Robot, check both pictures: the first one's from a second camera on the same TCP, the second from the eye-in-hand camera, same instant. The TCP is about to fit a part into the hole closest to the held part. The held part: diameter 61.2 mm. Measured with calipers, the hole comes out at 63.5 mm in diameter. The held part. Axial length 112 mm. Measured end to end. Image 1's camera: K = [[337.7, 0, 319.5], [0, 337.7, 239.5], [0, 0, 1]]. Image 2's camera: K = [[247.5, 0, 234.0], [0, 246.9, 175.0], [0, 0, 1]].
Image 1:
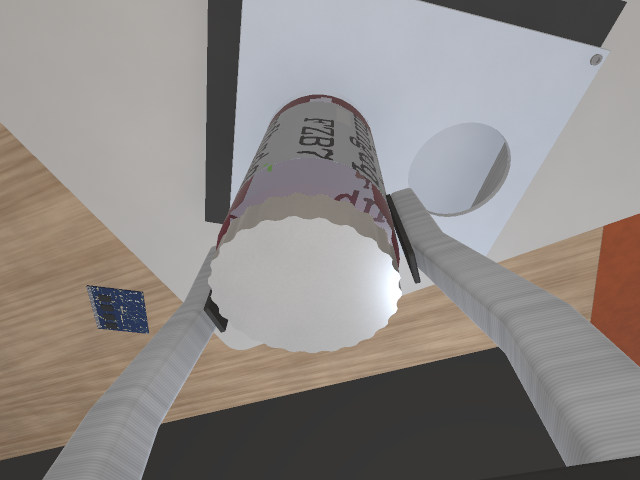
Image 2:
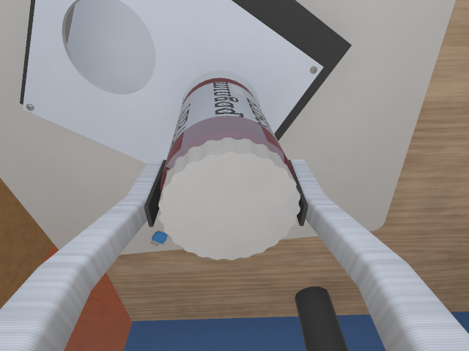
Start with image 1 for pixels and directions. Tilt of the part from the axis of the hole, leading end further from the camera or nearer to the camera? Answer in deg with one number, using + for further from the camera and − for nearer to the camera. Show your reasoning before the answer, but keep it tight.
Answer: Leading end at (319,150)
50 mm back along its center line: (314,194)
If it were straight, that would be at (321,189)
The difference has a component of 4.3 px further from the camera
At about 2.01 px/mm, that's 4.3 / 2.01 = 2.1 mm
Its tail end leans asin(2.1 / 50) = 2° that way, so its leading end points nearer to the camera
Answer: -2

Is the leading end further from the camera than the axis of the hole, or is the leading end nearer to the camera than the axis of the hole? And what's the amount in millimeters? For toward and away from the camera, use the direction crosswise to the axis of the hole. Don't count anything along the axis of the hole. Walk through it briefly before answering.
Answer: Image 1: leading end at (319,150), hole at (318,146)
Image 2: leading end at (220,117), hole at (221,111)
Let g be the gap along the axis, d the offset away from image 1's camera, and s the offset to the right in image 1
s ≈ 0.1 mm
In image 1 it looks 2.0 mm out along the axis: 0.33 g + 0.94 d = 2.0
In image 2 it looks 5.1 mm out along the axis: 0.35 g - 0.92 d - 0.18 s = 5.1
Solving: g = 10.5 mm, d = -1.6 mm
Answer: Nearer, 1.6 mm

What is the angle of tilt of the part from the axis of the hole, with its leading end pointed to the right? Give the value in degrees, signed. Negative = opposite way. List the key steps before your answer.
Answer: Leading end at (319,150)
50 mm back along its center line: (314,194)
If it were straight, that would be at (321,189)
The difference has a component of 6.5 px to the left
At about 2.23 px/mm, that's 6.5 / 2.23 = 2.9 mm
Its tail end leans asin(2.9 / 50) = 3° that way, so its leading end points to the right
Answer: 3
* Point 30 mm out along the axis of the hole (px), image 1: (319,166)
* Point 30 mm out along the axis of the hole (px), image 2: (220,126)
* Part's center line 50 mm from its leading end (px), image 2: (223,146)
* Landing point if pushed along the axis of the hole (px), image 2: (220,113)
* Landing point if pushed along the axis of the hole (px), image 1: (318,144)
